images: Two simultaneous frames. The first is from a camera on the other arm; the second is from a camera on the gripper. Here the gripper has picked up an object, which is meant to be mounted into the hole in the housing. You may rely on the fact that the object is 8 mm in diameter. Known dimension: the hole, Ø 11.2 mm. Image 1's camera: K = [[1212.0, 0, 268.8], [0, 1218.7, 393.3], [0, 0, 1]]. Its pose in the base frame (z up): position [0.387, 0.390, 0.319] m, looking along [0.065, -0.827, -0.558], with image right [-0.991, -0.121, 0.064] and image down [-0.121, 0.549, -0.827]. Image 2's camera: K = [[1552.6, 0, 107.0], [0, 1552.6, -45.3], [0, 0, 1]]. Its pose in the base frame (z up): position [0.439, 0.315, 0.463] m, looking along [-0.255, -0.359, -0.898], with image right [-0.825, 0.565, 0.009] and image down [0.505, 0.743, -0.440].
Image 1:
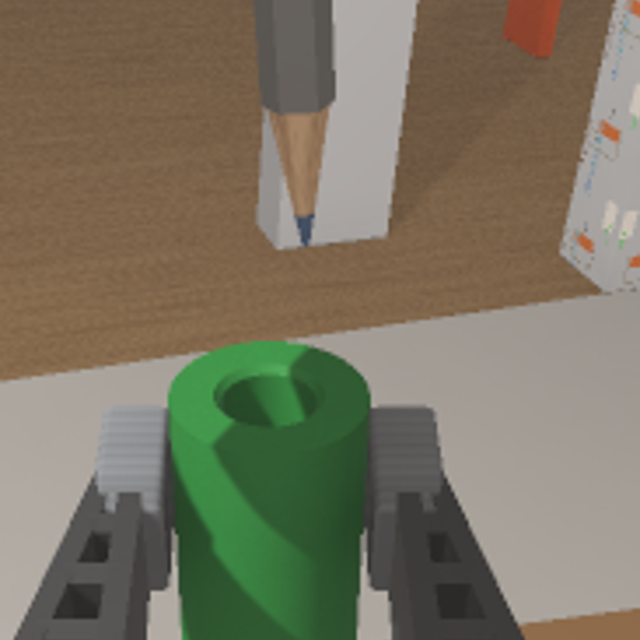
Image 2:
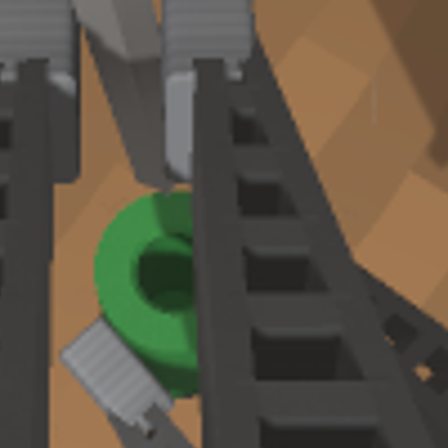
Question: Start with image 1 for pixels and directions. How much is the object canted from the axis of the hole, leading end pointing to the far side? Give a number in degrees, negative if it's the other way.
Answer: -1
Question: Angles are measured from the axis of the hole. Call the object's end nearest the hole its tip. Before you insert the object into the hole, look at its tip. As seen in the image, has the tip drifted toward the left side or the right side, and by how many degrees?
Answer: The right side, 4 degrees
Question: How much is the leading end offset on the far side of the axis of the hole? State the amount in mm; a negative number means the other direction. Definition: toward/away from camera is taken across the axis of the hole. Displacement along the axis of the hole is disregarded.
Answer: +5.9
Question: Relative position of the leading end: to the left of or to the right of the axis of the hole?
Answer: right
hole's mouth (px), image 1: (269,394)
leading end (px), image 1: (306,245)
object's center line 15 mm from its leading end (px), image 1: (299,117)
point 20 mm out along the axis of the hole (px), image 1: (269,239)
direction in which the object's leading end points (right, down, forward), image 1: [0.07, 0.84, 0.54]
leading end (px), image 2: (168,192)
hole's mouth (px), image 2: (174,269)
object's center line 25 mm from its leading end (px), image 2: (155,145)
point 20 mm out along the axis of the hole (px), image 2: (174,237)
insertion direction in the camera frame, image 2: [0.04, 0.40, 0.91]
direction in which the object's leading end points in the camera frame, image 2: [0.10, 0.37, 0.92]
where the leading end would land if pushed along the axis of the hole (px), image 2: (169,221)
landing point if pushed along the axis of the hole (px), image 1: (303,367)
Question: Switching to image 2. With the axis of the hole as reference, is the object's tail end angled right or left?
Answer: left
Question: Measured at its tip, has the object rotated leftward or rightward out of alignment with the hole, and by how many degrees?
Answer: Rightward, 4°
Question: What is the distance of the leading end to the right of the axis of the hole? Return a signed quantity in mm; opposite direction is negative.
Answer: -0.8
